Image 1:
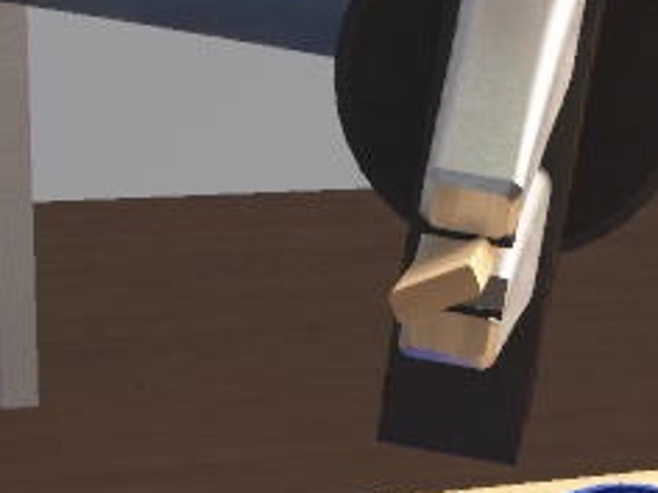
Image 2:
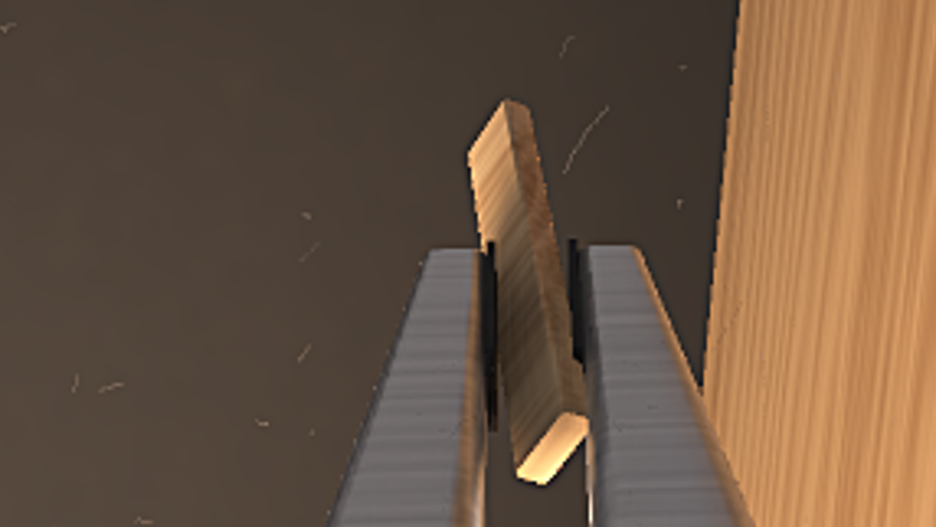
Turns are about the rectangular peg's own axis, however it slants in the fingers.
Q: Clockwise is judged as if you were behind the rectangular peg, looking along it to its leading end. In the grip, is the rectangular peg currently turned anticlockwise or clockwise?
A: clockwise
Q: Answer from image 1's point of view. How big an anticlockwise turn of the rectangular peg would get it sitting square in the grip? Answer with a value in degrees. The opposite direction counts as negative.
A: -31
